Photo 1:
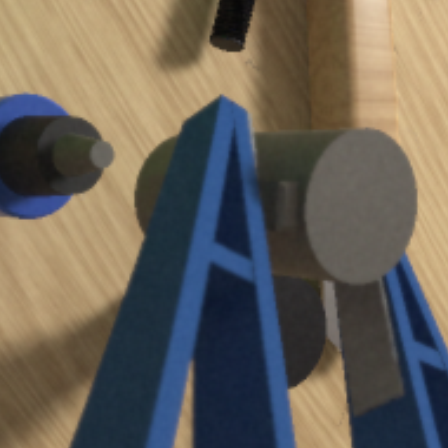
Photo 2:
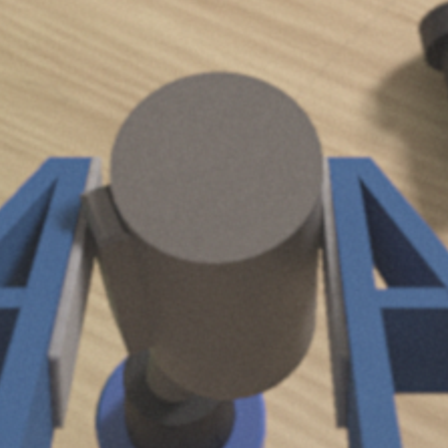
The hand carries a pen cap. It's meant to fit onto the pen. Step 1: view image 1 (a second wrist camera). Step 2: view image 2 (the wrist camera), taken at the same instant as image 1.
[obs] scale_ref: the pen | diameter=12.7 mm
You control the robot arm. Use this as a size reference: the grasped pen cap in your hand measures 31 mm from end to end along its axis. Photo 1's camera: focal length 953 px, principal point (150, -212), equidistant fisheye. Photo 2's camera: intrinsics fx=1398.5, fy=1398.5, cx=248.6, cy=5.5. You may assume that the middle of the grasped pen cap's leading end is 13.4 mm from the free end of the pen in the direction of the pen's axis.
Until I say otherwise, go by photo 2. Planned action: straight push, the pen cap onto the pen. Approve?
Not yet. Tilt the pen cap's rear end 3 deg to the far side, pivoting on its leading end. Move the pen cap 6 mm left and 4 mm to the far side. Then push it straight on.
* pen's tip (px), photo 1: (102, 154)
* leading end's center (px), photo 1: (187, 196)
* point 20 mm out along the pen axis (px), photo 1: (195, 150)
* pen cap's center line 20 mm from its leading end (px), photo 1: (294, 203)
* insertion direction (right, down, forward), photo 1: [-0.59, 0.33, 0.74]
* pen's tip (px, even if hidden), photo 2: (172, 342)
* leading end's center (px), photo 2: (229, 315)
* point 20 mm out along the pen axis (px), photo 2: (163, 250)
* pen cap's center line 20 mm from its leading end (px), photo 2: (221, 223)
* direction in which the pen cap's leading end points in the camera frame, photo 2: [0.02, 0.56, 0.83]
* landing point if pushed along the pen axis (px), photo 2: (231, 373)
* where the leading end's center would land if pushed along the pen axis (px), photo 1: (126, 195)

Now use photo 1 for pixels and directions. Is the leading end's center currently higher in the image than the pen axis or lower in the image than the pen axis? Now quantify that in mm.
6 mm lower

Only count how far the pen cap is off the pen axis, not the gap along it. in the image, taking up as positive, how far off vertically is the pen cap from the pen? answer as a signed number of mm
-6 mm
